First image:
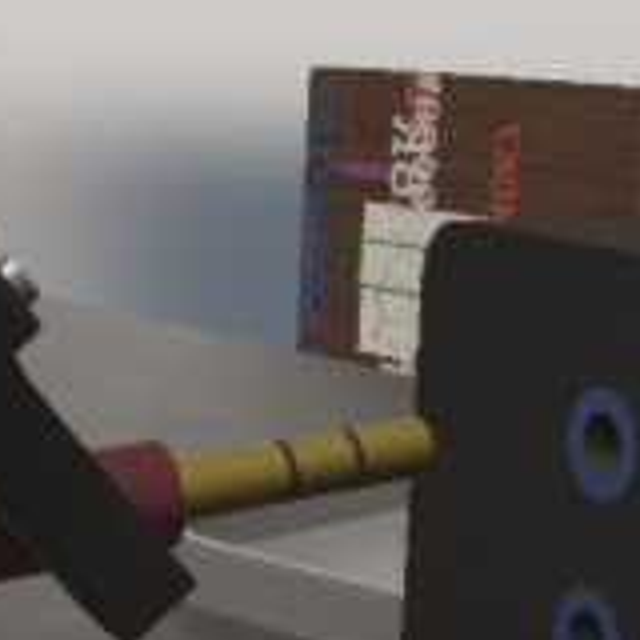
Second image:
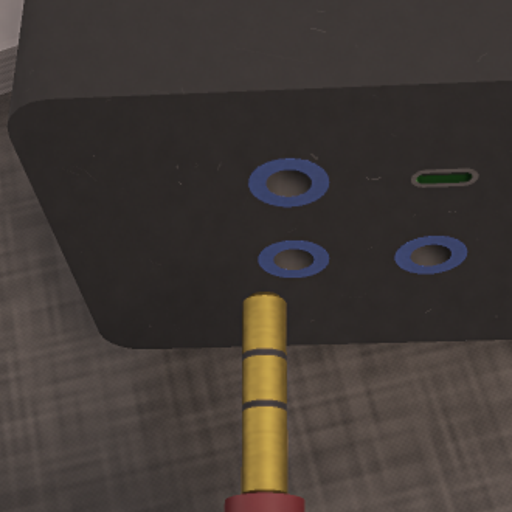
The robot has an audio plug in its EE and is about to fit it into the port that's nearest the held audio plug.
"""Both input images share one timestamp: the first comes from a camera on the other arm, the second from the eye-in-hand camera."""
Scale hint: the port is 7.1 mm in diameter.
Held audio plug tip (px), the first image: [425, 445]
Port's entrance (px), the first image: [601, 444]
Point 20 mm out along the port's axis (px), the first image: [445, 453]
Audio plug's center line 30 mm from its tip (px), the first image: [162, 493]
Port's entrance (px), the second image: [288, 183]
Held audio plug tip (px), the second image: [264, 297]
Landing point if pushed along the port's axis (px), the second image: [264, 183]
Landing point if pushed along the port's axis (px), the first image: [581, 436]

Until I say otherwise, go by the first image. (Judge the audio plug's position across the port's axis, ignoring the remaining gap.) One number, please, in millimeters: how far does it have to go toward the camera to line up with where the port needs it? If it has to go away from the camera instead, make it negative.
+3.6 mm

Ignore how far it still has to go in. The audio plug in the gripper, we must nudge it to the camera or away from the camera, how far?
To the camera, 3.6 mm.

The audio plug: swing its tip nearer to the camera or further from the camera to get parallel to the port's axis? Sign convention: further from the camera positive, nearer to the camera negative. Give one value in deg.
2

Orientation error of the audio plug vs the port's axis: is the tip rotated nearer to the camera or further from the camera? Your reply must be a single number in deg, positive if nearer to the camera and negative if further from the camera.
2

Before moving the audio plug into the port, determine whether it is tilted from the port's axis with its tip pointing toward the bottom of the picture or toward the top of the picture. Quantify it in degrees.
Up, 6°

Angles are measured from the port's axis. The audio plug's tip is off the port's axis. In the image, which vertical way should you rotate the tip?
Down

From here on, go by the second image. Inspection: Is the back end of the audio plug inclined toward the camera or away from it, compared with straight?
The back end is inclined 6° away from the camera.

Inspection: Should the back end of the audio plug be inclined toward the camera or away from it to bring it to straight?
The back end should be inclined 6° toward the camera.
